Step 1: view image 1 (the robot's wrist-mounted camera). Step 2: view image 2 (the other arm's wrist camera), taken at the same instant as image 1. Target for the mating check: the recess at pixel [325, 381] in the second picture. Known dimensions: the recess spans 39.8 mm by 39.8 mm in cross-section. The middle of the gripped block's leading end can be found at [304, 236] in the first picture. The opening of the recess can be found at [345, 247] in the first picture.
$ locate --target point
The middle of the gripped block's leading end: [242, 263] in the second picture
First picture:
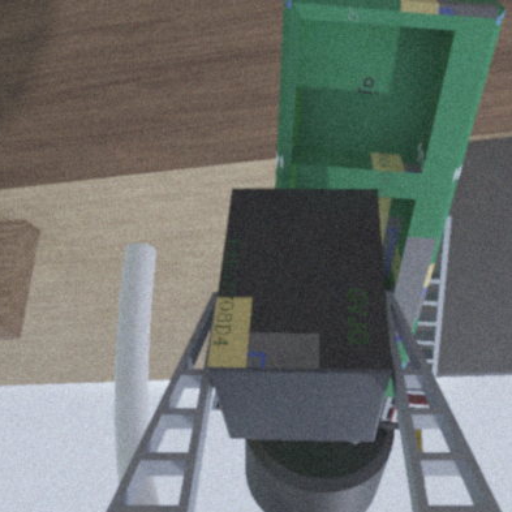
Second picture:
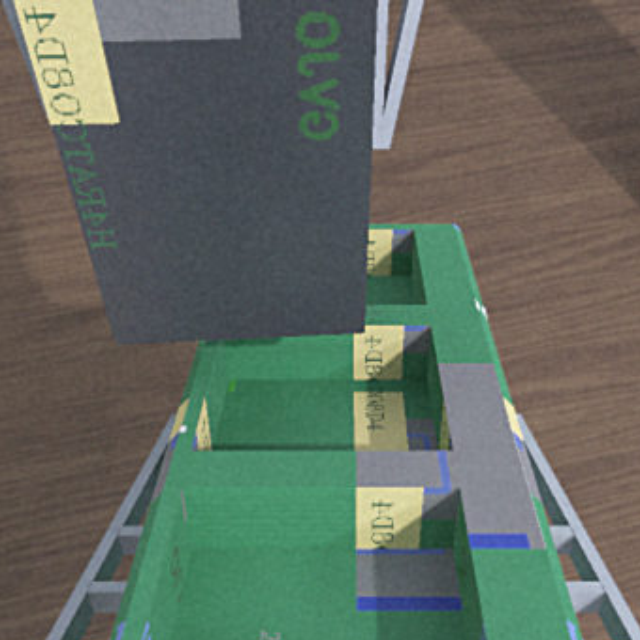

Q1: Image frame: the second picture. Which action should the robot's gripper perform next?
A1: Tilt the gripped block's tail end 15° away from the camera, pivoting on its leading end. Twist it 4° clockwise, as seen from its tail end. Shift the gripped block 13.1 mm right and 14.6 mm towards the camera. Then guide it straight in.
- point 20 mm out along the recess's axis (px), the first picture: [347, 284]
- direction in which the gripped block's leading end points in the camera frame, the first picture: [0.03, -0.82, 0.57]
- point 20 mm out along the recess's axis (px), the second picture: [323, 272]
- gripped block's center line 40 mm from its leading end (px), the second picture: [215, 22]
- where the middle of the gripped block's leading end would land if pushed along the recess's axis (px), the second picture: [248, 342]
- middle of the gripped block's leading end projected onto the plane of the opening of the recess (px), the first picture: [305, 209]
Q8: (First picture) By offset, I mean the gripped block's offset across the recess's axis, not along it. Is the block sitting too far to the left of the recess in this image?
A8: Yes
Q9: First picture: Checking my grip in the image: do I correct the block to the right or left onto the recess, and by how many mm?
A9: Right, 12.5 mm
